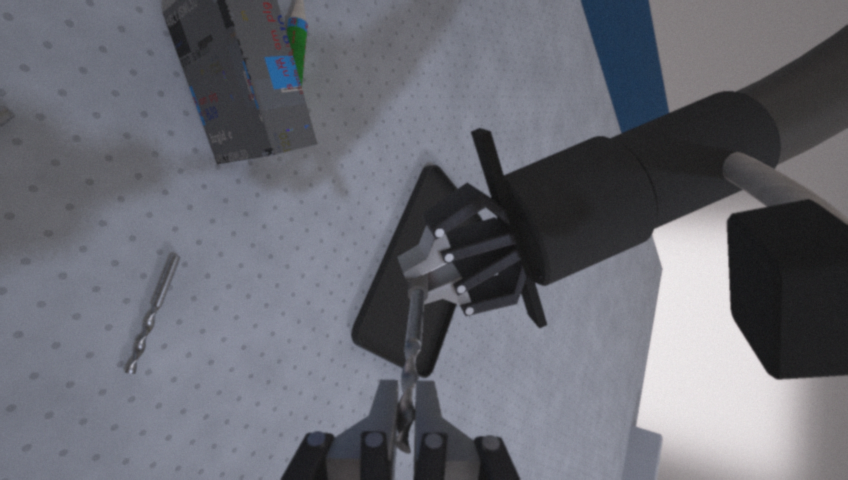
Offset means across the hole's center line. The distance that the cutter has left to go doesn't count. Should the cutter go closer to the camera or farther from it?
Farther
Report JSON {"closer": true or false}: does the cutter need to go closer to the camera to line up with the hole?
{"closer": false}
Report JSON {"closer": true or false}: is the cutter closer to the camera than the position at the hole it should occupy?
{"closer": true}
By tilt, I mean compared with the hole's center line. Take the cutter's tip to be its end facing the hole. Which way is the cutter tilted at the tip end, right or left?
Right
